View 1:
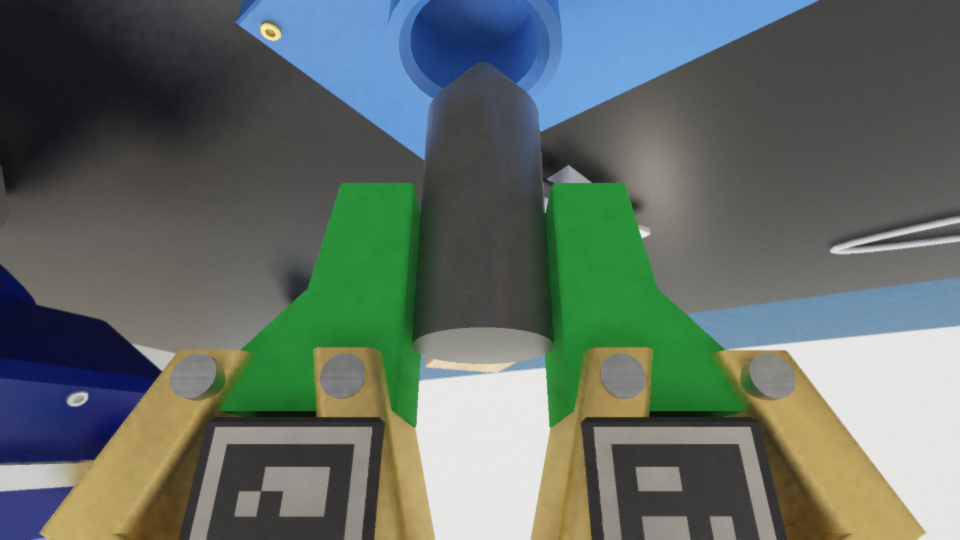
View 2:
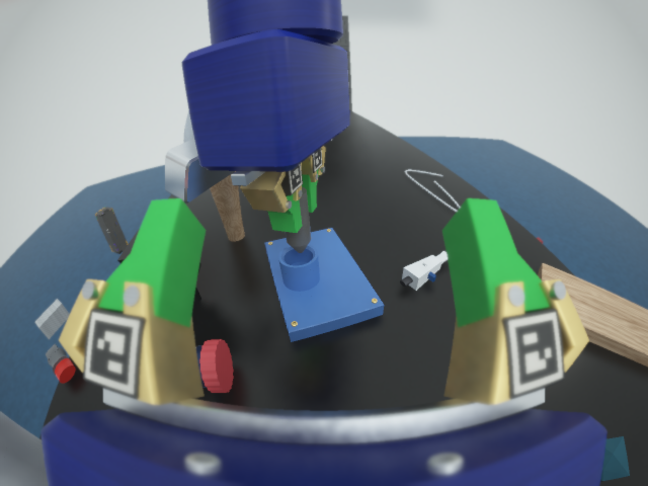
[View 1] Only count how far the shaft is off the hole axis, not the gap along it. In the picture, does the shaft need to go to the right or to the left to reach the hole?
It needs to go to the left.
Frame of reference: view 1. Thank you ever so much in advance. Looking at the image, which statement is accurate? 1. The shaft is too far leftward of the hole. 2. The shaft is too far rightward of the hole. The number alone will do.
2
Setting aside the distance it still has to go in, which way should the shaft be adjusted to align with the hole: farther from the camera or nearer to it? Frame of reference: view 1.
Nearer
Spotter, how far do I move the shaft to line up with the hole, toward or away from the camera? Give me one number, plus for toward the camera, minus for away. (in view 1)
+1.5 mm
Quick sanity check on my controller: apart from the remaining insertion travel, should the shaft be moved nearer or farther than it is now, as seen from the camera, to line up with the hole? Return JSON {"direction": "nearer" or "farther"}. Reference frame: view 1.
{"direction": "nearer"}
